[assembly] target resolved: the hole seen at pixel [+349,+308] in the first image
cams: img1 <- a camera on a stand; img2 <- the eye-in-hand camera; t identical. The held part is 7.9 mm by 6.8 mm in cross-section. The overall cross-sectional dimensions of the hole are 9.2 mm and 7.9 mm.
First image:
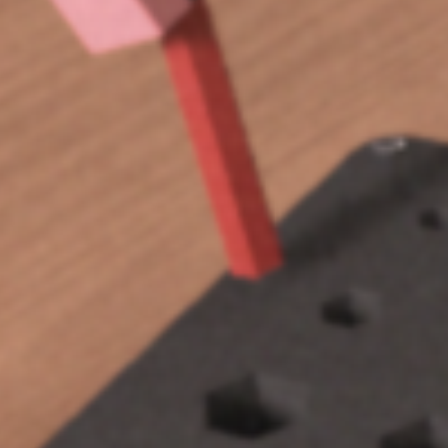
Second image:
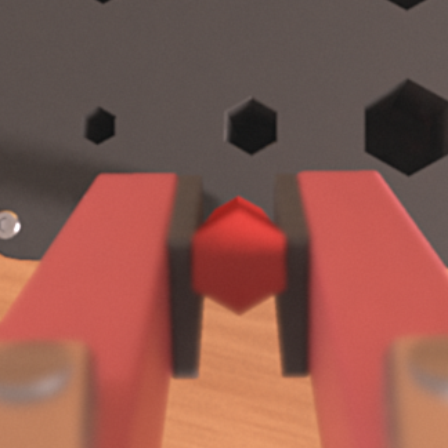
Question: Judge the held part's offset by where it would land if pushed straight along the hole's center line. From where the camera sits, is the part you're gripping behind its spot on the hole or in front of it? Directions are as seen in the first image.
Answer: Behind
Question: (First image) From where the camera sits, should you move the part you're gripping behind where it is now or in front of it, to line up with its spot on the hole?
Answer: In front
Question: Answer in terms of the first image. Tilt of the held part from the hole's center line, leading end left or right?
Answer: right
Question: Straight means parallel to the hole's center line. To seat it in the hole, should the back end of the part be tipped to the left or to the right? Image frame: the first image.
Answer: right
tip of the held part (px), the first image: (257,261)
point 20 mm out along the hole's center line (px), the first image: (334,187)
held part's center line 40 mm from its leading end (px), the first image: (183,20)
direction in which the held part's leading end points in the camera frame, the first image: [0.12, 0.82, 0.56]
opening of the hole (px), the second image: (251,126)
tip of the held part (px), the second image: (238,222)
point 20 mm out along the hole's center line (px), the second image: (242,101)
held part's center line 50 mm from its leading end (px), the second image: (238,247)
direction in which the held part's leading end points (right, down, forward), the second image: [0.00, 0.04, 1.00]
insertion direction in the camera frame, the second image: [0.07, 0.14, 0.99]
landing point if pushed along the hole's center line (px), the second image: (239,223)
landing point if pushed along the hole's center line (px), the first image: (260,280)
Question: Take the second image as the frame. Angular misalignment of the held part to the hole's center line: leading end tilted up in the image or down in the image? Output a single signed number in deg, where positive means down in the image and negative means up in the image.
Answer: -6.0
